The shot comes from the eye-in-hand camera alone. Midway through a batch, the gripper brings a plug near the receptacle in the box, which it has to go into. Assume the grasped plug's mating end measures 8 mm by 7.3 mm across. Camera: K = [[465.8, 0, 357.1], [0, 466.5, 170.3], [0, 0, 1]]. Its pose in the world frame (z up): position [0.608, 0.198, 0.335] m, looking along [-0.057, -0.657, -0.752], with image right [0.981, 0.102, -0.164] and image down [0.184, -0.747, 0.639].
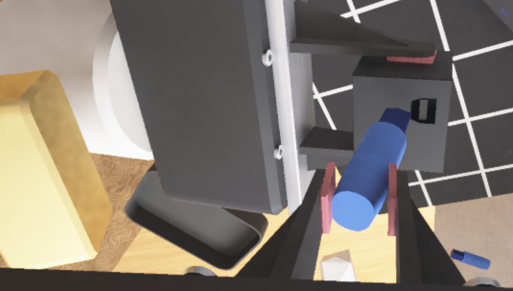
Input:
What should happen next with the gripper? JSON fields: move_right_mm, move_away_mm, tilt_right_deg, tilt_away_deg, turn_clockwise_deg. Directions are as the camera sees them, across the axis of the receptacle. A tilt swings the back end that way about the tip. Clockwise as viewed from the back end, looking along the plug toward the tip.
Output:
{"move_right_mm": 7.2, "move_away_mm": 0.0, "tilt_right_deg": 6, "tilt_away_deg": -4, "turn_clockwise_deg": -14}
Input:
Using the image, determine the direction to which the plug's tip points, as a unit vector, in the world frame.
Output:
[0.14, -0.07, -0.99]
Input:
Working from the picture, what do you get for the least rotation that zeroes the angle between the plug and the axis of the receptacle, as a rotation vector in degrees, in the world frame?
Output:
[-4, 6, -1]
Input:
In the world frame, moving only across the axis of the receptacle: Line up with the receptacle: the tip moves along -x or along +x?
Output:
+x
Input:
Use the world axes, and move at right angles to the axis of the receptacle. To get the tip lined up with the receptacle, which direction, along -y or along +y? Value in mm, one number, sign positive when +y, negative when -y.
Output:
0.1
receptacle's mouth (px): [423, 110]
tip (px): [396, 120]
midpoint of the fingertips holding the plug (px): [362, 181]
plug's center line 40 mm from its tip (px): [353, 207]
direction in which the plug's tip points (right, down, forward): [0.29, -0.56, 0.78]
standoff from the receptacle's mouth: 9.5 mm
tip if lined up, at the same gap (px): [421, 124]
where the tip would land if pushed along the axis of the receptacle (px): [399, 106]
